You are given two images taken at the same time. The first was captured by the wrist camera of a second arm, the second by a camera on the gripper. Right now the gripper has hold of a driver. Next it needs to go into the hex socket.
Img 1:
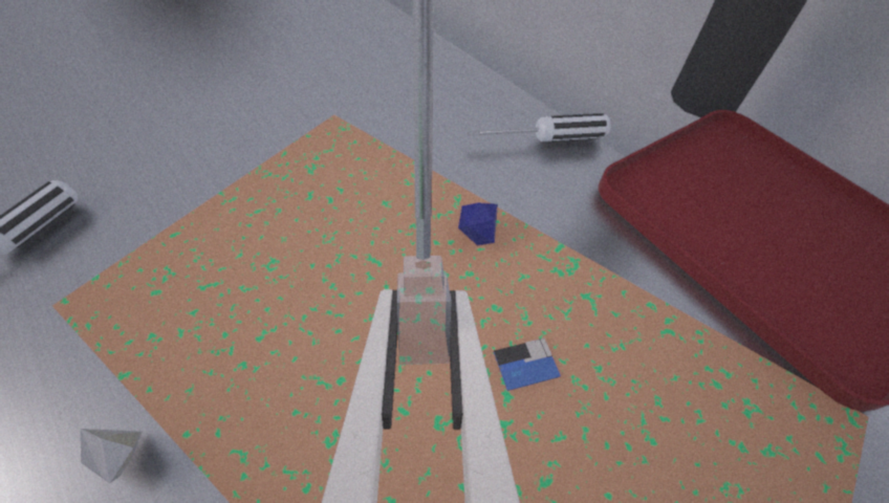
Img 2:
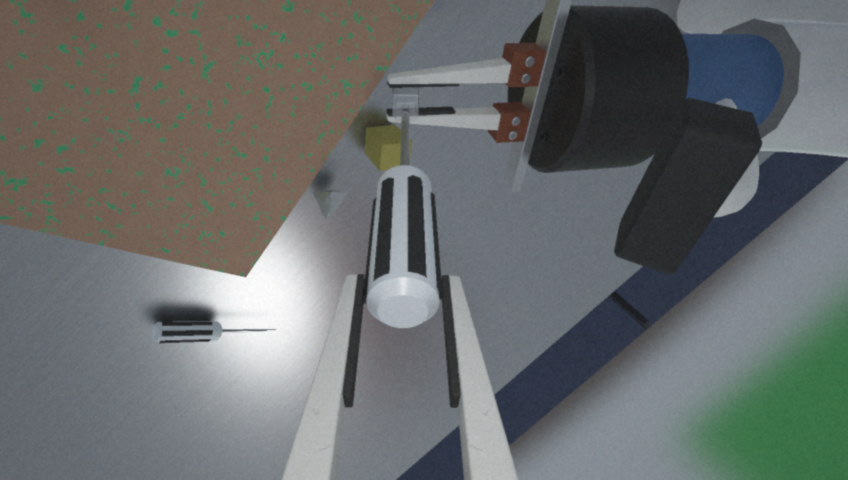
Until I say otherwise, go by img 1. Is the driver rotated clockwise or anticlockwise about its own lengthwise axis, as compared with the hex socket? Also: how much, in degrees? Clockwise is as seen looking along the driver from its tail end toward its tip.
Hard to tell from this view: somewhere between 21.0 degrees clockwise and 9.0 degrees anticlockwise. A closer look or another angle would help.

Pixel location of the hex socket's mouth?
(423, 264)

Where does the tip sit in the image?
(423, 256)

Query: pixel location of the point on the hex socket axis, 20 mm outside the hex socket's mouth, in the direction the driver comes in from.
(423, 179)

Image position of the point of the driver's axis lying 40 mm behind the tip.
(423, 64)

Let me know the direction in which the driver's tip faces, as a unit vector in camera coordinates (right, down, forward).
[-0.01, 0.89, 0.45]

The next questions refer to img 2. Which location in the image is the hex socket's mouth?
(405, 112)

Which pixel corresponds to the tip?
(405, 114)

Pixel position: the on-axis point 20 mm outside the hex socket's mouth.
(405, 132)

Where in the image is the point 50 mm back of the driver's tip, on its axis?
(404, 172)

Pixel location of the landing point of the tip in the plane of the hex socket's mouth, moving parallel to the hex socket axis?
(405, 112)

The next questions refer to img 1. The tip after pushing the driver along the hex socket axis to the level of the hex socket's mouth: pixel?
(423, 264)
